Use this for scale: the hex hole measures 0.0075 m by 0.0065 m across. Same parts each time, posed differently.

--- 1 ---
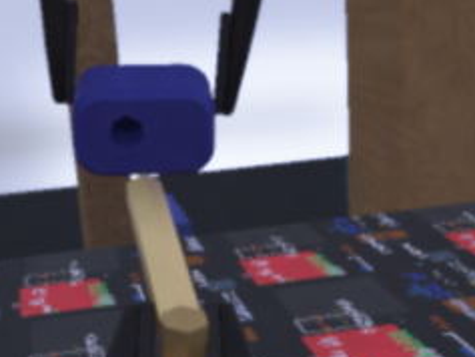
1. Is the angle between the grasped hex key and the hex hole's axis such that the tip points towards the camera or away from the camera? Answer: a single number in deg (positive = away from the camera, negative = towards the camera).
1
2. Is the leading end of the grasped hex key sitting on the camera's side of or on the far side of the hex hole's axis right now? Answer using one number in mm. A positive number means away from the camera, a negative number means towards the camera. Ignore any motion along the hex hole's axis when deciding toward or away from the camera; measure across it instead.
1.4
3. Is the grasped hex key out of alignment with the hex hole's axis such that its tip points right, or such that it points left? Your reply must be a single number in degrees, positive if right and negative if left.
-6
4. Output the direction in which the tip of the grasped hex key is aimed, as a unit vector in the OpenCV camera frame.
[-0.16, -0.53, 0.84]

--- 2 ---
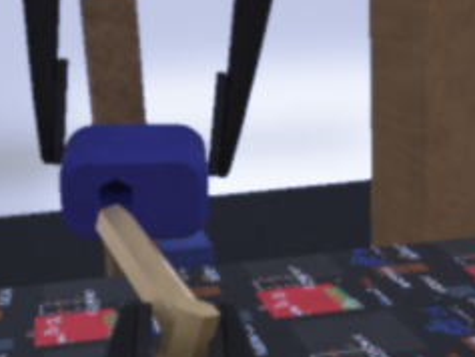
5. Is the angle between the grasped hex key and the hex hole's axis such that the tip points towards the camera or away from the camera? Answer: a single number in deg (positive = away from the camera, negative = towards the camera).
10
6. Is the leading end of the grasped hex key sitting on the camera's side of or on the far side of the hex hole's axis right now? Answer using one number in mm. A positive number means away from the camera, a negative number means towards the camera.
-0.1
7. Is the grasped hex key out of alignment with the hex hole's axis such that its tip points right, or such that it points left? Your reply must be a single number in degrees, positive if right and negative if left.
-14
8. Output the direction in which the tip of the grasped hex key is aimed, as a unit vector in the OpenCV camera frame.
[-0.29, -0.38, 0.88]

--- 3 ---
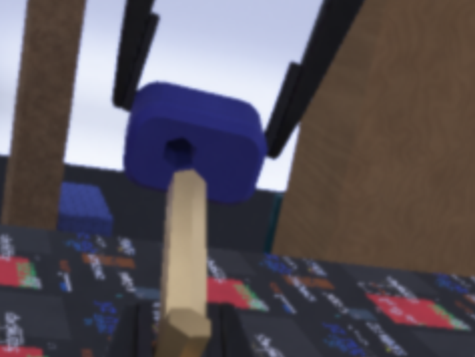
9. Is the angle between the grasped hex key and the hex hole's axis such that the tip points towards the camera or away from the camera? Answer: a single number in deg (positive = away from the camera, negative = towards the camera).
0
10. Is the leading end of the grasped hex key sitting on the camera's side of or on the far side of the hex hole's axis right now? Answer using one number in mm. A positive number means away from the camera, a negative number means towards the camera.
-4.7
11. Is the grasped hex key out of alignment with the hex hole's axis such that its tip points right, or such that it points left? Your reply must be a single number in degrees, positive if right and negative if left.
2
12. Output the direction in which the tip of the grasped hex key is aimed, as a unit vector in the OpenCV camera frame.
[0.01, -0.55, 0.84]

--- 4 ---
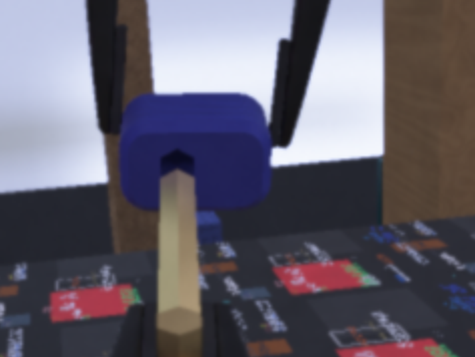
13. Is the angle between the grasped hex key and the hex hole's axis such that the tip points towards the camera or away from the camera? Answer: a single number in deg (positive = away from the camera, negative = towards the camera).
0
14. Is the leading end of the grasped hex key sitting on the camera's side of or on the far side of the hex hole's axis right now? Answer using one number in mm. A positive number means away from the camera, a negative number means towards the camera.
0.0
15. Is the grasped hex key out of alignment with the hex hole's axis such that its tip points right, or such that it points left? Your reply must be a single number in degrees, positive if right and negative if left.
0
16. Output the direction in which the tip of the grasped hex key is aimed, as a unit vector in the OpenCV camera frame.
[-0.01, -0.54, 0.84]
